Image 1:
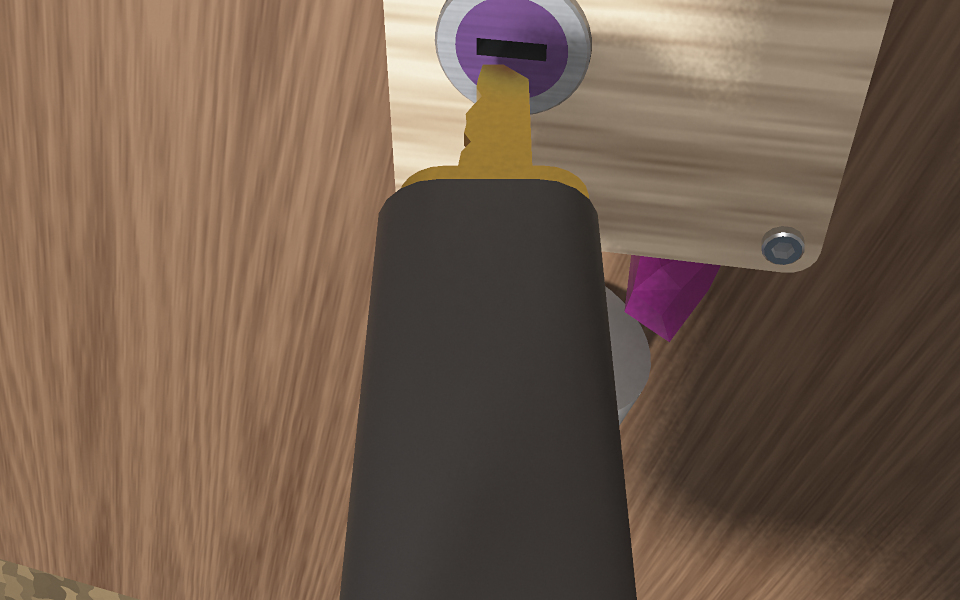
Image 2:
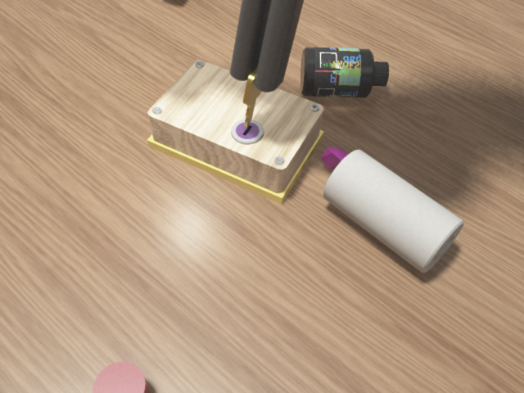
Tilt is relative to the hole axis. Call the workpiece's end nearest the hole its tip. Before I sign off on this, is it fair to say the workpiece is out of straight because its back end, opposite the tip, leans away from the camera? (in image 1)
Yes
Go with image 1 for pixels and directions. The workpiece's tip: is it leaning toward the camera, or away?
toward
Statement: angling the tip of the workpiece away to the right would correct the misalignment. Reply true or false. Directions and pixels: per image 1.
true
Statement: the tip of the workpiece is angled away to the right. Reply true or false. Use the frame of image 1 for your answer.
false
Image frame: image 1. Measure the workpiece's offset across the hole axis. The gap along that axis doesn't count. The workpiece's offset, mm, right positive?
-1.4 mm
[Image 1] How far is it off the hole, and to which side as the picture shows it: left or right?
1.4 mm to the left
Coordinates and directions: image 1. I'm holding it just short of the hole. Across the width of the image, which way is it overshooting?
To the left.
